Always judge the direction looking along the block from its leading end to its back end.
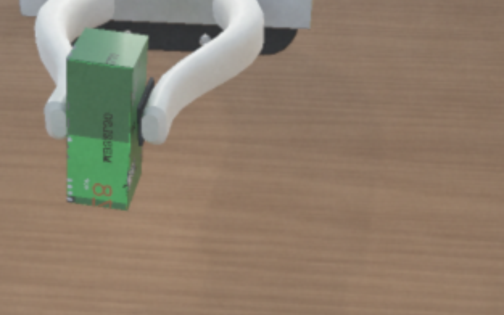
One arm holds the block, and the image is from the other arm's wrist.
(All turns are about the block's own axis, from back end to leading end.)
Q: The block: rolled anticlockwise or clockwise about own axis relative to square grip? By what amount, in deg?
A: 5° clockwise

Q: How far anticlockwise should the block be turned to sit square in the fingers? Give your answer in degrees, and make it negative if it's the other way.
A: 5
